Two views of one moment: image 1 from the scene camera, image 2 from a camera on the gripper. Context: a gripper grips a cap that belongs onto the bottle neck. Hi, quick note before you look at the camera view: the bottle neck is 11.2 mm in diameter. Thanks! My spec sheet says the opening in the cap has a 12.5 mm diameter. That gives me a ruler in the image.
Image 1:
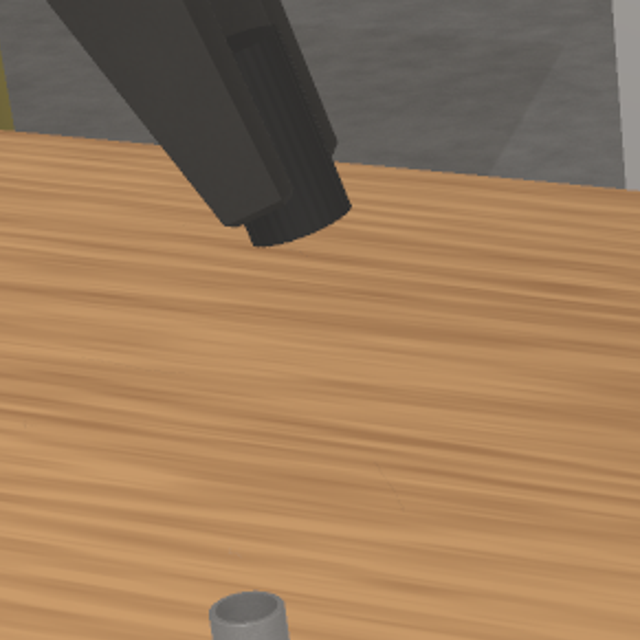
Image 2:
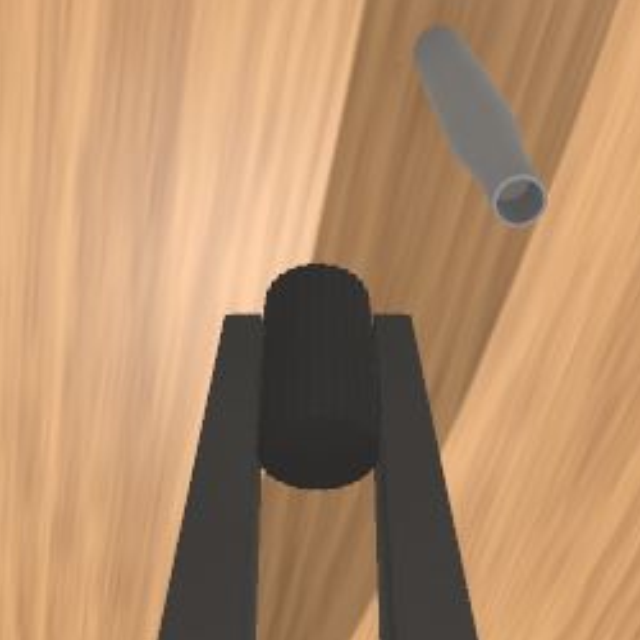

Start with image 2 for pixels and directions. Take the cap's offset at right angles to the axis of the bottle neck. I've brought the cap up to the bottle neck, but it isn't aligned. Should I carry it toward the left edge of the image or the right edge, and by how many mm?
The right edge, 37.8 mm
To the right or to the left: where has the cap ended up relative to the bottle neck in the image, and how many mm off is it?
To the left, 37.8 mm
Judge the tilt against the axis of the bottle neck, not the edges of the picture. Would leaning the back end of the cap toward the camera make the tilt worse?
No
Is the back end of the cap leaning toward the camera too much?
No
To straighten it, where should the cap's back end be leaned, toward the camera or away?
It should be leaned toward the camera.
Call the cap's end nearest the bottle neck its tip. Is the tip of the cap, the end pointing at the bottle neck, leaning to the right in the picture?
Yes
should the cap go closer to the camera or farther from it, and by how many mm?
farther from the camera, 13.0 mm
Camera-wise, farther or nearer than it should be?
Nearer
